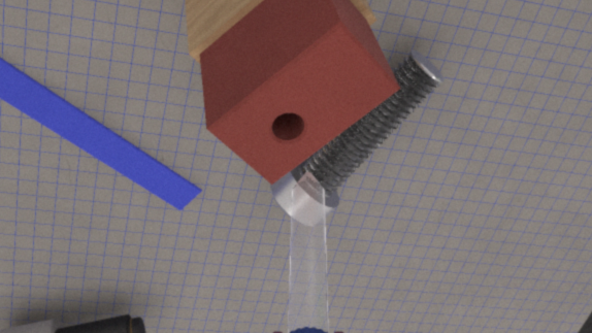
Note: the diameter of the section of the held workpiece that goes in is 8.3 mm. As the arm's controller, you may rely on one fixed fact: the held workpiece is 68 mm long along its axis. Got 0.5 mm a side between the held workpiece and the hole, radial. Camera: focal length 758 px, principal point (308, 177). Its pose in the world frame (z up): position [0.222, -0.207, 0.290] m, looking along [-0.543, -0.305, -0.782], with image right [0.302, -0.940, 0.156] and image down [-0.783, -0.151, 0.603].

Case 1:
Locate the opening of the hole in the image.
(288, 128)
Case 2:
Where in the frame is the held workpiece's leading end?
(308, 175)
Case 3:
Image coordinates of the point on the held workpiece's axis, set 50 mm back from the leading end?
(308, 319)
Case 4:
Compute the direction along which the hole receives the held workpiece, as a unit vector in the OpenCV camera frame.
[-0.16, -0.60, 0.78]
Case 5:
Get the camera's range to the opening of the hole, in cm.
21.6 cm
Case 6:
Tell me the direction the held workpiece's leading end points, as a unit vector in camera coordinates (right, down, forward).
[0.00, -0.60, 0.80]
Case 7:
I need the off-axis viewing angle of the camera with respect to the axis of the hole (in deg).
35°
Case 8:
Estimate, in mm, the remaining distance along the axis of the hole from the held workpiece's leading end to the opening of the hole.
22.7 mm
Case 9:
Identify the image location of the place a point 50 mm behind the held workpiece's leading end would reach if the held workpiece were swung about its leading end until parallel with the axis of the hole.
(345, 318)
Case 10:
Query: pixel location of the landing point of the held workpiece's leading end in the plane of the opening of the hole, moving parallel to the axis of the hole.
(295, 127)
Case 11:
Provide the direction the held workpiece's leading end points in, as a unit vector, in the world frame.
[0.04, -0.15, -0.99]
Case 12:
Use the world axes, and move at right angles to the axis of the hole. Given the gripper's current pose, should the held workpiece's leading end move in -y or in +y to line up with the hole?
+y
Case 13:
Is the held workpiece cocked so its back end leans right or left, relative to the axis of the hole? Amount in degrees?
left, 9°
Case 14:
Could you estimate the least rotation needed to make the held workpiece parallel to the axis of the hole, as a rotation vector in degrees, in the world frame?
[9, 2, 0]
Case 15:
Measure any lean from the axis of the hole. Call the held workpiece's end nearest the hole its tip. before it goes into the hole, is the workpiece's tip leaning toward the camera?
no
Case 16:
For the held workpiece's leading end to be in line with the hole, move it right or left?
left
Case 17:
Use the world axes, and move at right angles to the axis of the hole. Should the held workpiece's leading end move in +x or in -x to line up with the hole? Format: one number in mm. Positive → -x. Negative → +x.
0.7
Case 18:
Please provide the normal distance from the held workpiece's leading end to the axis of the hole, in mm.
2.1 mm
